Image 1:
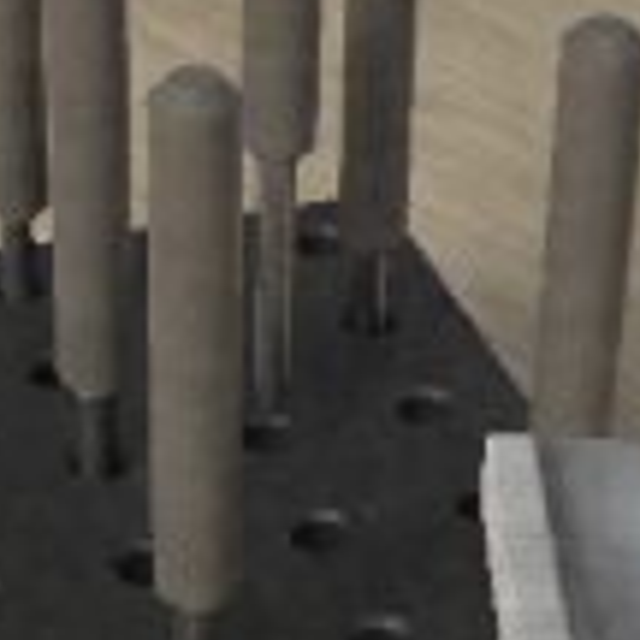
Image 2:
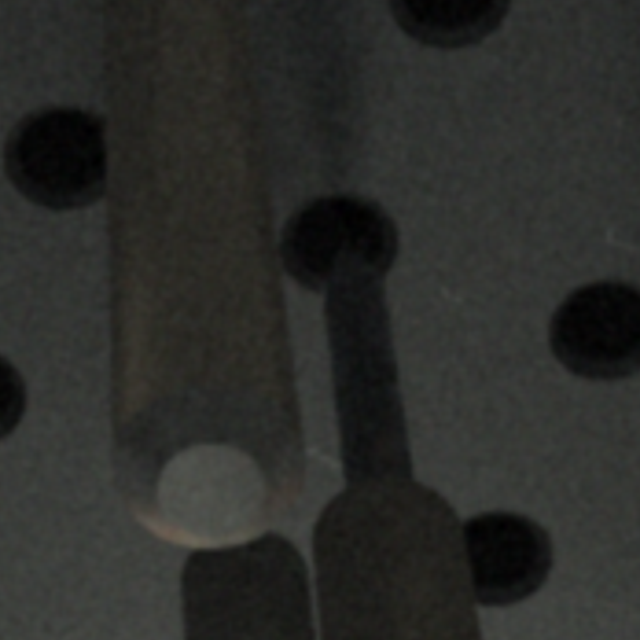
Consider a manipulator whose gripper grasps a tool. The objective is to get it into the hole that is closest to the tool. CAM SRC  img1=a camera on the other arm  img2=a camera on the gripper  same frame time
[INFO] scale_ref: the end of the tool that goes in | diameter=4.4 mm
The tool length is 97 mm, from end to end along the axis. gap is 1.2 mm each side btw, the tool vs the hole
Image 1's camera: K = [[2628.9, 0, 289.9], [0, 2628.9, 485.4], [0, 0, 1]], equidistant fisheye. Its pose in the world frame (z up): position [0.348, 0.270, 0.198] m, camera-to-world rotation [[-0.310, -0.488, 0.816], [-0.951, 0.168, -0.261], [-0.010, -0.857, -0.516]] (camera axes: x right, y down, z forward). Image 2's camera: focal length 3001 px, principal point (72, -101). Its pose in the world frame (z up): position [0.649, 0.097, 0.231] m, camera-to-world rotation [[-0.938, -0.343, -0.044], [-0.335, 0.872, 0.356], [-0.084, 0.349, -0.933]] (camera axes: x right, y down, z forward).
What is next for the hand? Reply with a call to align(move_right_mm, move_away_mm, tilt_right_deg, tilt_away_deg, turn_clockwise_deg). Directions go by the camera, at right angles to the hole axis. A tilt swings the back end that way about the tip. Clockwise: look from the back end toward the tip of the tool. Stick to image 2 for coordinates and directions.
align(-0.6, 0.6, 1, 2, 0)
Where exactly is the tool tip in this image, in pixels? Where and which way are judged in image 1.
(271, 421)
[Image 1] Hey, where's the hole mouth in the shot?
(264, 432)
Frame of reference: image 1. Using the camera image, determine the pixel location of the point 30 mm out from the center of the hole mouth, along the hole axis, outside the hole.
(267, 218)
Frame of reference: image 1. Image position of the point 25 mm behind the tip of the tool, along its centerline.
(275, 240)
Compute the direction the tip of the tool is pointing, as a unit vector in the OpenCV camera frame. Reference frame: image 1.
[-0.02, 0.83, 0.56]
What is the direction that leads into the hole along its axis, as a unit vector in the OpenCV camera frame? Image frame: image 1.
[-0.02, 0.81, 0.59]
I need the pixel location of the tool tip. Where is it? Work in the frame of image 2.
(347, 246)
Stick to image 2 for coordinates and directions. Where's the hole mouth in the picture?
(339, 244)
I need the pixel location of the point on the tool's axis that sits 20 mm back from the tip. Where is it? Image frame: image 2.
(366, 389)
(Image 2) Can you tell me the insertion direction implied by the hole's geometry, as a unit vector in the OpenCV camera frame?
[0.00, -0.38, 0.93]
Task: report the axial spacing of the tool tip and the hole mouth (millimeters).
1.6
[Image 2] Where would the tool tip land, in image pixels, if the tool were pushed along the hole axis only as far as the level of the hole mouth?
(345, 235)
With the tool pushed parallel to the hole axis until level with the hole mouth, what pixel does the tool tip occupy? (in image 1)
(271, 432)
